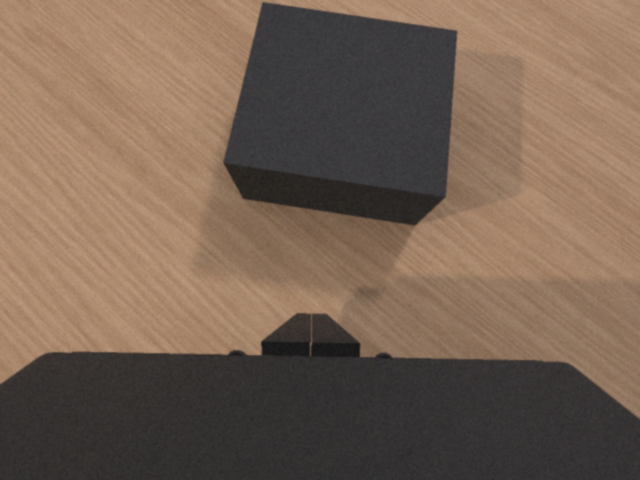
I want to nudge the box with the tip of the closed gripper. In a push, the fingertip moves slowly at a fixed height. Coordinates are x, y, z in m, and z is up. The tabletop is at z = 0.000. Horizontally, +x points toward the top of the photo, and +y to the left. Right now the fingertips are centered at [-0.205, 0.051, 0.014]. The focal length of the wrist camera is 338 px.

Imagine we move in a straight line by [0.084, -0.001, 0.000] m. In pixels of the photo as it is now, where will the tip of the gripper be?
[315, 123]

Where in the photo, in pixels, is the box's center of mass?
[343, 120]

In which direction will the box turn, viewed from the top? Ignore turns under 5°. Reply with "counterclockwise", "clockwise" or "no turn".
clockwise

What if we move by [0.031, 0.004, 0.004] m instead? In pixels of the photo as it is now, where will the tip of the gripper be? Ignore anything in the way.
[302, 237]

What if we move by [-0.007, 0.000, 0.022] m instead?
[311, 338]

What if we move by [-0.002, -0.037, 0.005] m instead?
[410, 321]
